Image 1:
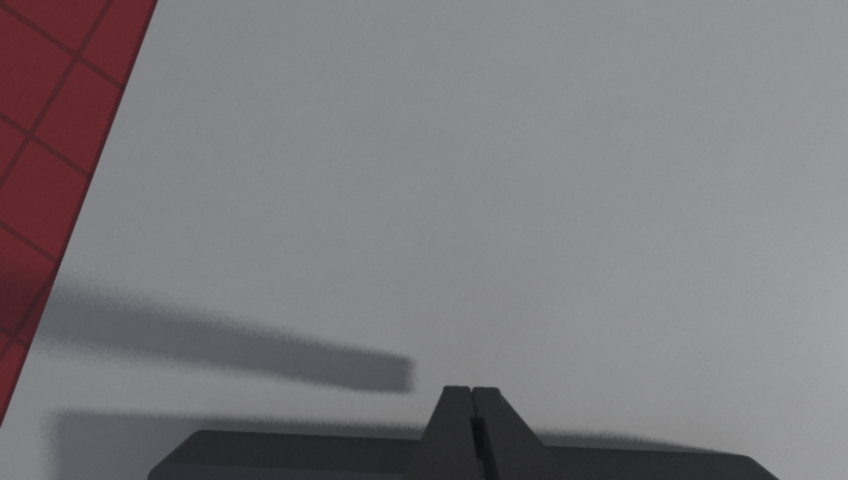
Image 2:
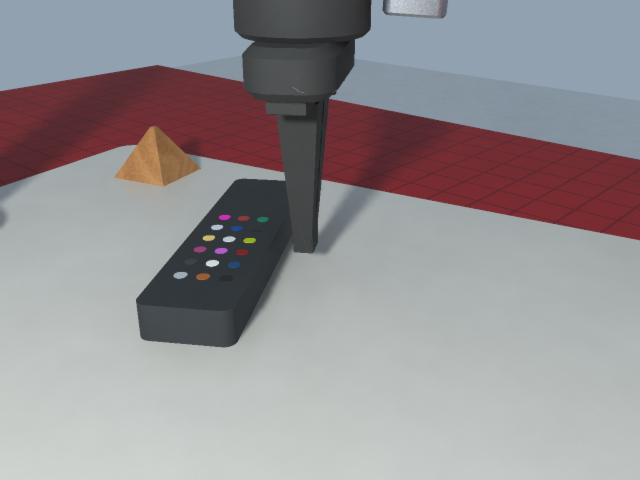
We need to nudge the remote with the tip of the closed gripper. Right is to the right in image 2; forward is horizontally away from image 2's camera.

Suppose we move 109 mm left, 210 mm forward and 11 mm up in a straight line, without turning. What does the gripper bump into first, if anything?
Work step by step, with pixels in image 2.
Path of the gripper's tip: [305, 247] to [180, 132]
Height above the table: 12 mm to 23 mm
After 19 mm, a finger hits the remote at [278, 229].
Answer: The remote
